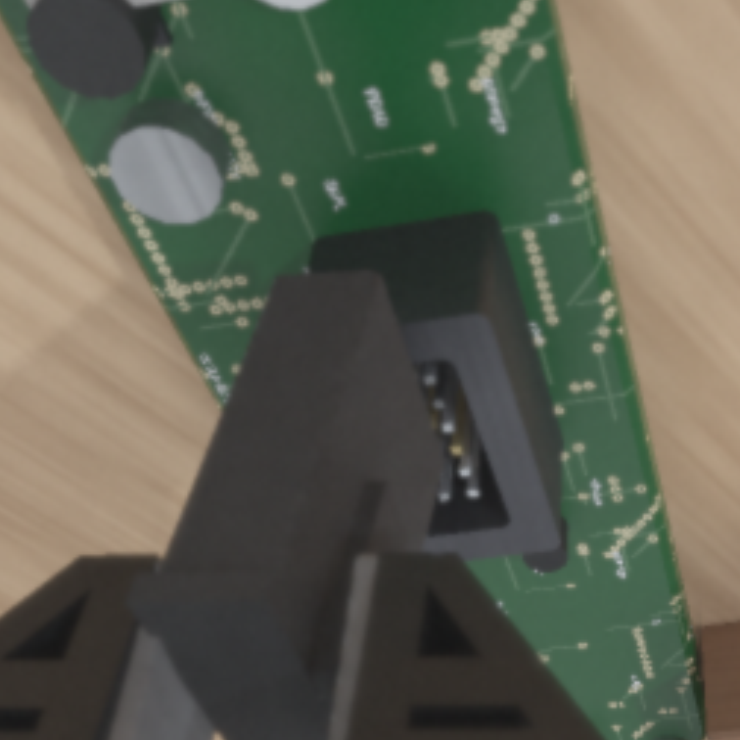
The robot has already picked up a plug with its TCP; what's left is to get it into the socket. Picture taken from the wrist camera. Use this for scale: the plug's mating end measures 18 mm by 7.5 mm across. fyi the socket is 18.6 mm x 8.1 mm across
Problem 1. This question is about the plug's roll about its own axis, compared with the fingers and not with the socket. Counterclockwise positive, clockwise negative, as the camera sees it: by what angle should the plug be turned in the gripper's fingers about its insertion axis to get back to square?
-8°
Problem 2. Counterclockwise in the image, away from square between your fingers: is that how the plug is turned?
Yes
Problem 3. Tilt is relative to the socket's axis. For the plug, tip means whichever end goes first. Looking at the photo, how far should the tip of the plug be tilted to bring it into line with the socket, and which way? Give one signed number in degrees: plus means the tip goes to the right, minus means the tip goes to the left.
-6°
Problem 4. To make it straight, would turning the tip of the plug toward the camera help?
No
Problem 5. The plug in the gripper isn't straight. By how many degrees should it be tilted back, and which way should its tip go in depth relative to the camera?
2°, tip away from the camera
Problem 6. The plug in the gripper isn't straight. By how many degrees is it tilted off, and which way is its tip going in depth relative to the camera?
2°, tip toward the camera
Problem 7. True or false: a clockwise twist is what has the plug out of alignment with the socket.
True
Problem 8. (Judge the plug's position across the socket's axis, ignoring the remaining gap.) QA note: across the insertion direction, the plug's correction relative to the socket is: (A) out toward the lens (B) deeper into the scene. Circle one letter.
B
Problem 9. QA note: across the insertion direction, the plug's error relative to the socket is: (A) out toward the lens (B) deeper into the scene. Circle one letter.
A
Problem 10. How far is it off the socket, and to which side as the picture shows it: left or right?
5.9 mm to the left
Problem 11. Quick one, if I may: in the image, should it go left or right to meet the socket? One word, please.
right
